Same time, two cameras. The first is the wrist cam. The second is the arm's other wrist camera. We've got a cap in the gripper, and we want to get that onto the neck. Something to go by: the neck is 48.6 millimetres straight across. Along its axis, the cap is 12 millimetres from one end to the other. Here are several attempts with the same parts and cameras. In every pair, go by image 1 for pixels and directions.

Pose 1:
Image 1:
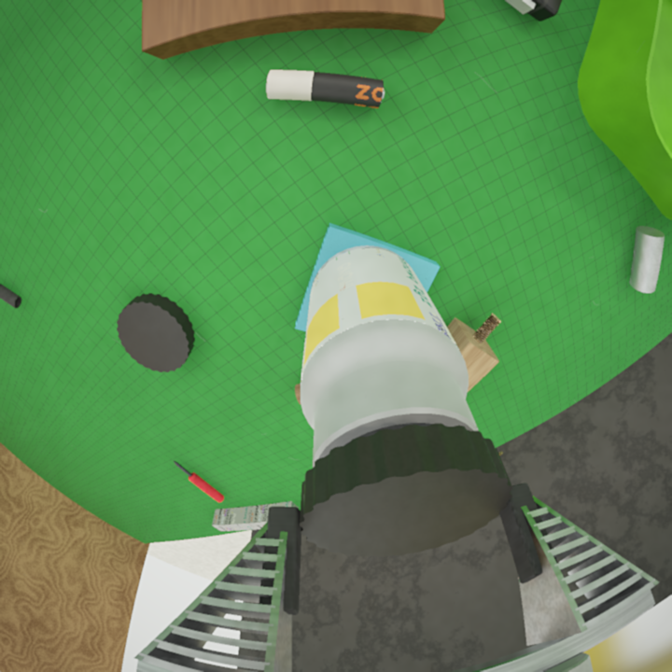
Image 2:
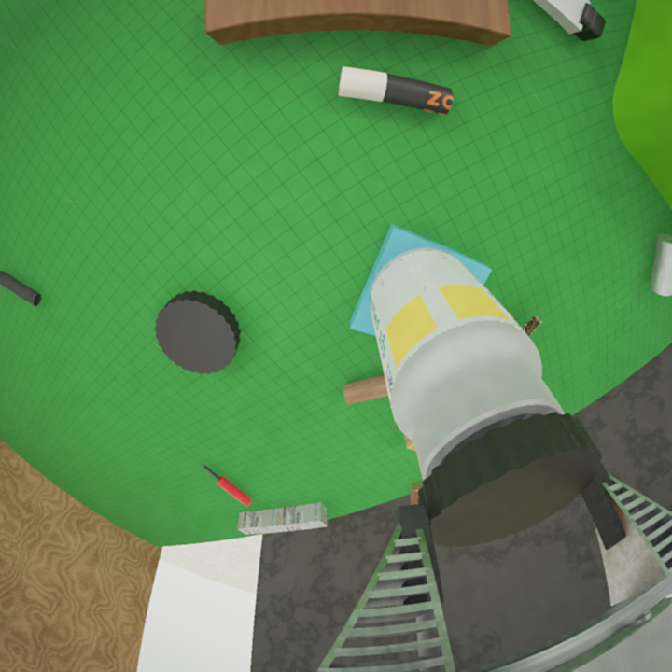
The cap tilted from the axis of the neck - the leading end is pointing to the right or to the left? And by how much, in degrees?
0°
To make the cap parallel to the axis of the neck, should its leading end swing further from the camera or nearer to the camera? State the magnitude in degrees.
0°
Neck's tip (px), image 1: (399, 468)

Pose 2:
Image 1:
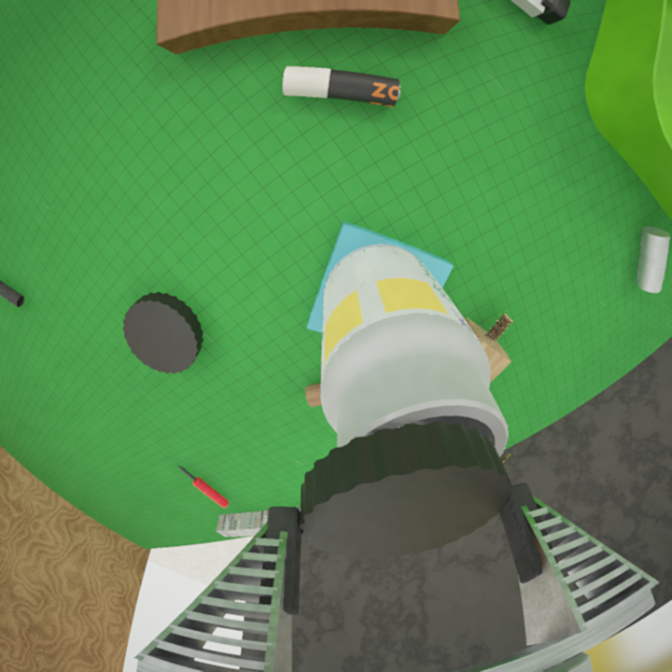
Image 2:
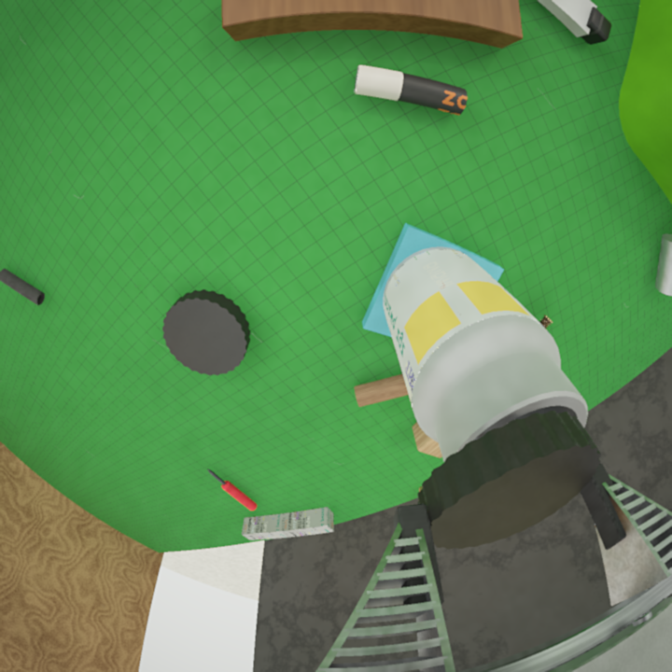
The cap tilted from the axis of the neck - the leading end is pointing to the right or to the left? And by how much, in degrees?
1° left
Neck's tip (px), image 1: (427, 464)

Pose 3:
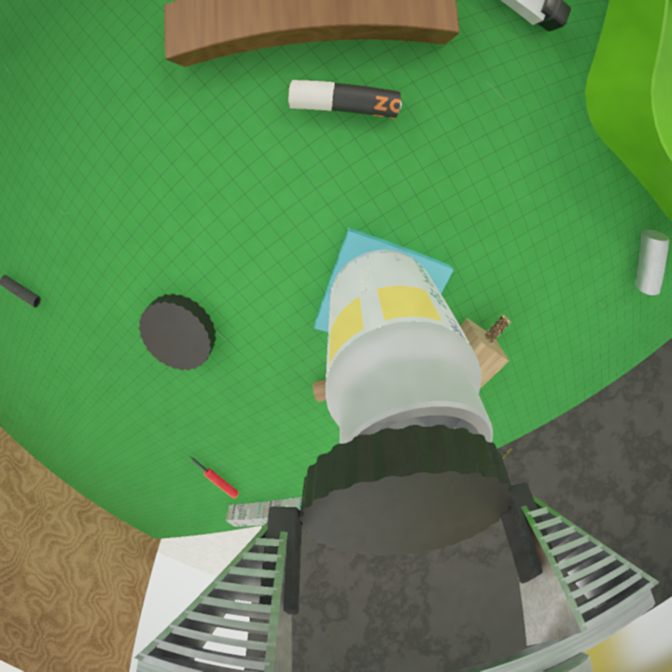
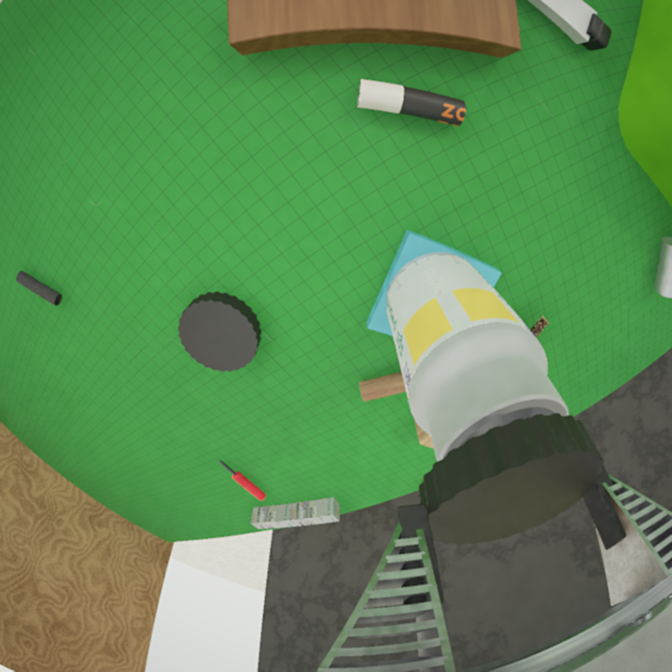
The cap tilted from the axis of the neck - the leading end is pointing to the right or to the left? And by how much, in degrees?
2° right
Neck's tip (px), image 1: (418, 457)
